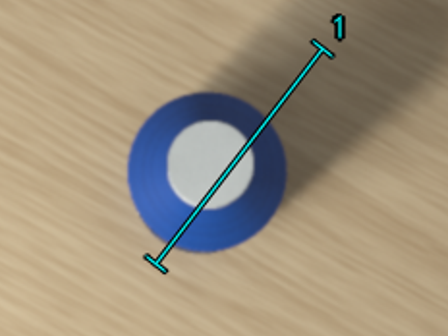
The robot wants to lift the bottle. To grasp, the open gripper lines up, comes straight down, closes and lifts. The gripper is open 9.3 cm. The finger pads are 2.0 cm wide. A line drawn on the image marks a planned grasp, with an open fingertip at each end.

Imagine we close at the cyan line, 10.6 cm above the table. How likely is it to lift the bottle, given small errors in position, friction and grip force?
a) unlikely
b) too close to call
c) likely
c
